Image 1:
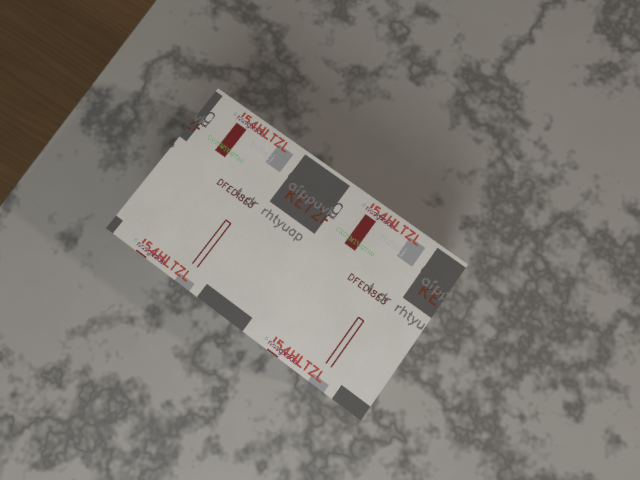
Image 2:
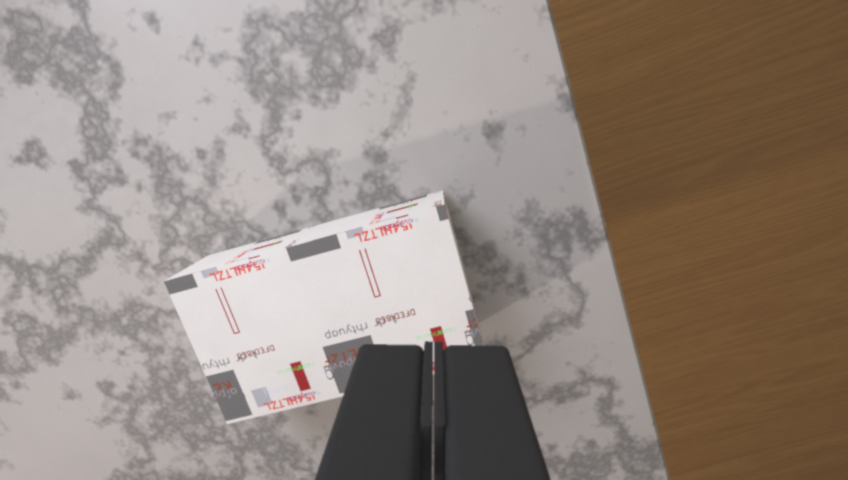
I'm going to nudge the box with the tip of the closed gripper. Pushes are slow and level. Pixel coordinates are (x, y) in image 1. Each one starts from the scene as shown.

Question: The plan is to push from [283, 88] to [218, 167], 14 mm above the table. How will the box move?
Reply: It slides, and turns counterclockwise by about 20° (seen from above).

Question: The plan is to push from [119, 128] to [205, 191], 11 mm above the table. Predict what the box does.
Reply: It slides along with almost no turn.

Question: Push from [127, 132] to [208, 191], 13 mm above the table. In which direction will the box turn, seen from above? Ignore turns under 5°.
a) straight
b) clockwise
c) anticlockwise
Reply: a
